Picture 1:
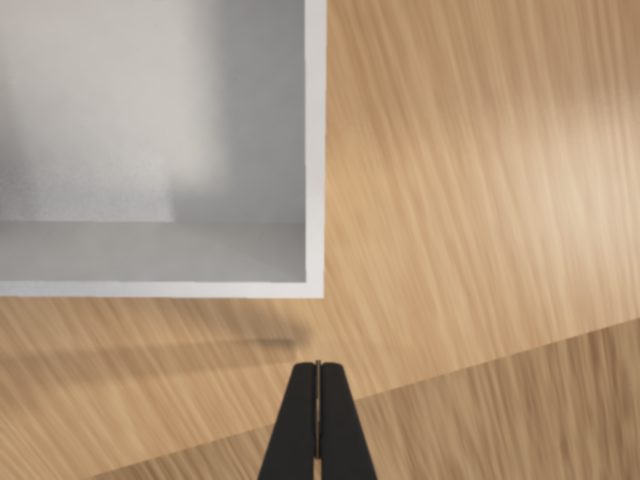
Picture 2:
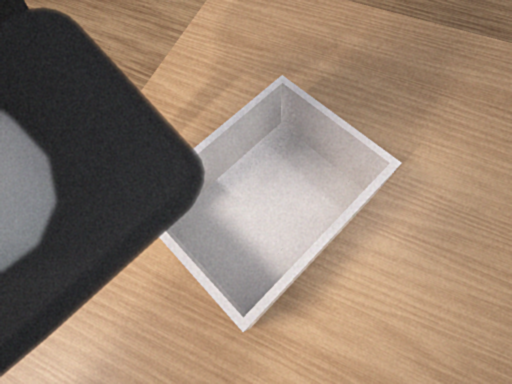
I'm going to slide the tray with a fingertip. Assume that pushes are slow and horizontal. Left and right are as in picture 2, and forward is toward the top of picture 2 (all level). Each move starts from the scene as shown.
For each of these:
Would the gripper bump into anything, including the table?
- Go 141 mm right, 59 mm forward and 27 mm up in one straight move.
Yes
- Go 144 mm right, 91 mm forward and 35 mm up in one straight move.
No
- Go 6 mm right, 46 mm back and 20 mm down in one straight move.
Yes
